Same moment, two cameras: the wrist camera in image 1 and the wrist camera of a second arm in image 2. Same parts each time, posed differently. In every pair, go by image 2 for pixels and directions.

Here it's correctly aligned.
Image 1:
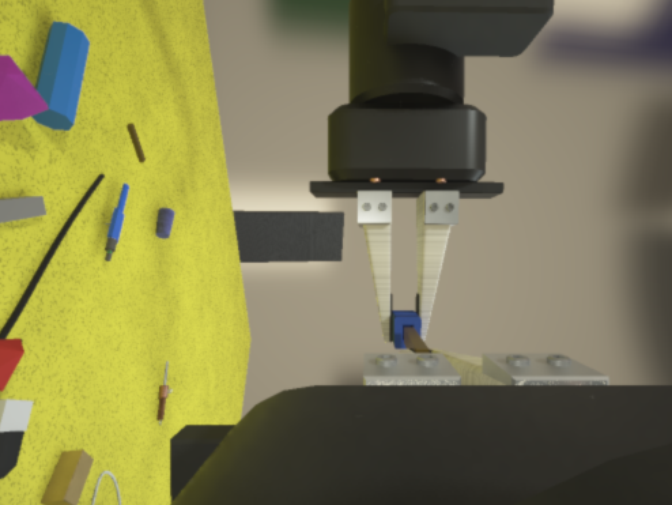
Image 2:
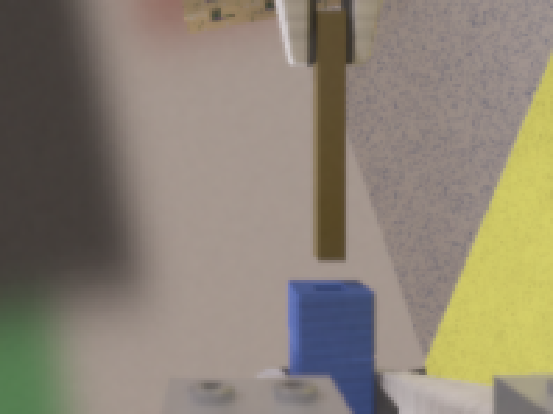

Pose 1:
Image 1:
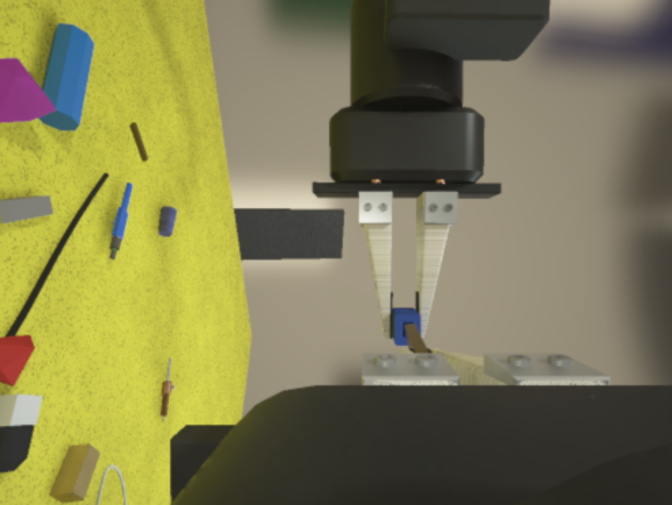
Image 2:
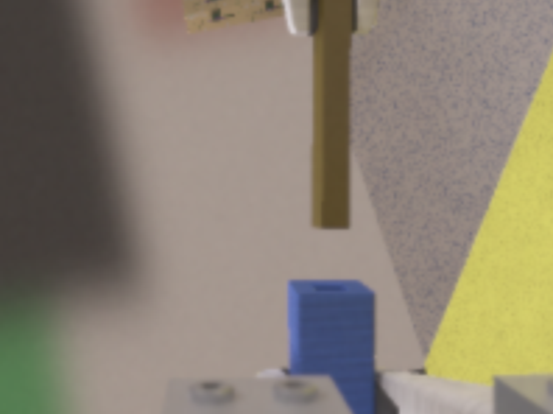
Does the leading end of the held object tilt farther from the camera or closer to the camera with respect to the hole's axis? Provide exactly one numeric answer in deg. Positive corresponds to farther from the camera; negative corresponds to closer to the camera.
-2.7
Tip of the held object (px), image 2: [330, 228]

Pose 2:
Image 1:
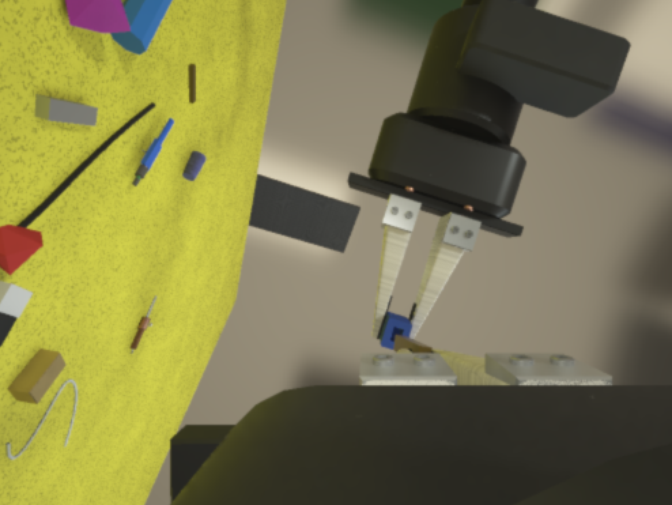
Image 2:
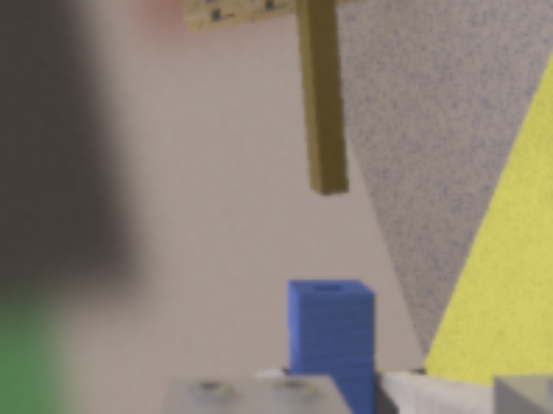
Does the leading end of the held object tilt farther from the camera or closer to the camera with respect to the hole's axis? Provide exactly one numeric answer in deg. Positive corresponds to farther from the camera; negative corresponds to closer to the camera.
8.6
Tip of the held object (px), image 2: [329, 191]

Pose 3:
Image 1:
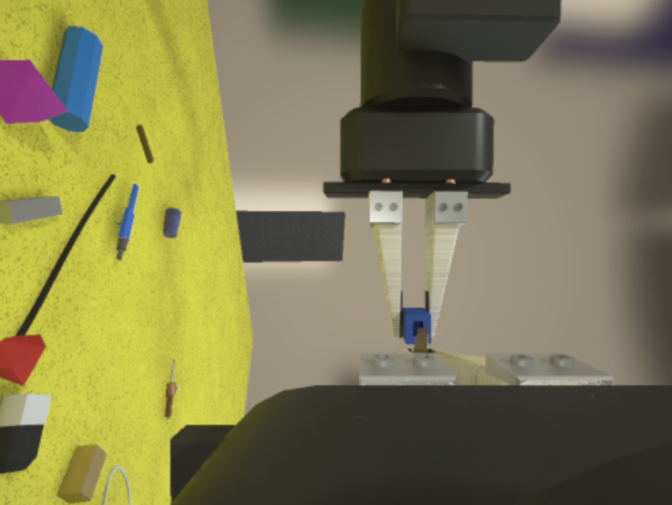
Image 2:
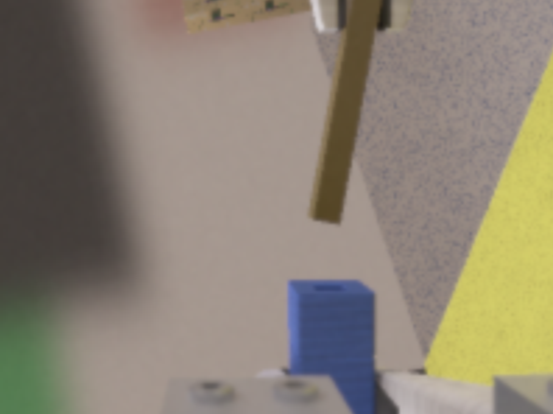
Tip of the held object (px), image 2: [323, 221]

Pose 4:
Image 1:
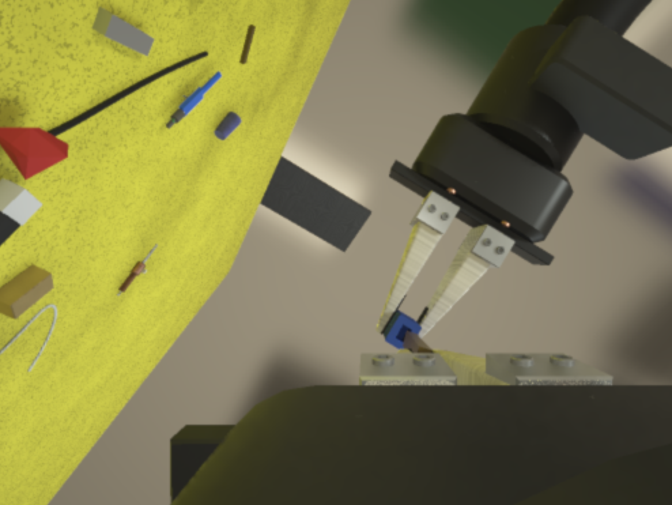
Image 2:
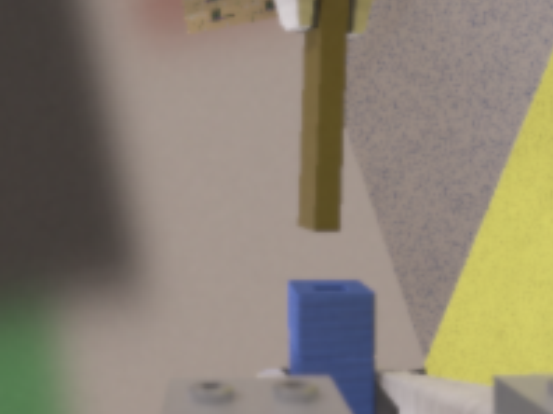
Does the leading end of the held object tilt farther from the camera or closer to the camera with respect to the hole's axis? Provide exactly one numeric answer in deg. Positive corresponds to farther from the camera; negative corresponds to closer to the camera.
1.6
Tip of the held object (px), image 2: [318, 229]

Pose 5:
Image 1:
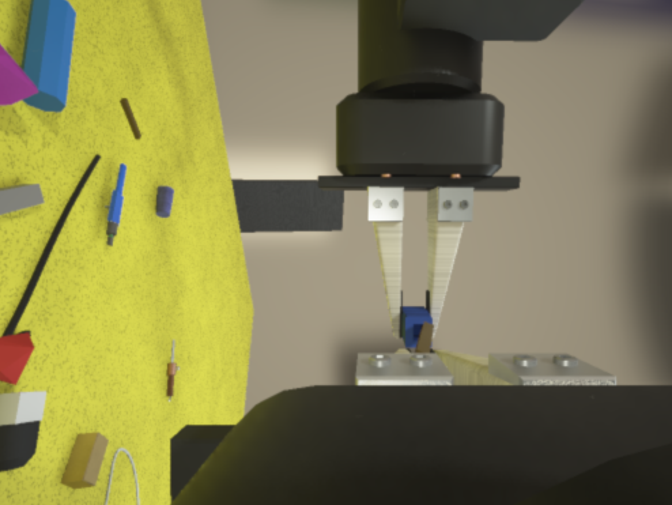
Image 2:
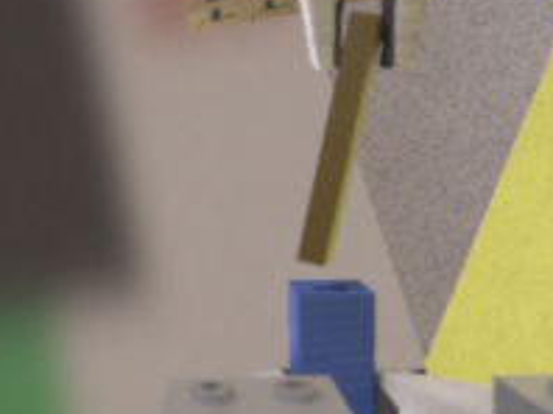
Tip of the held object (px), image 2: [313, 262]
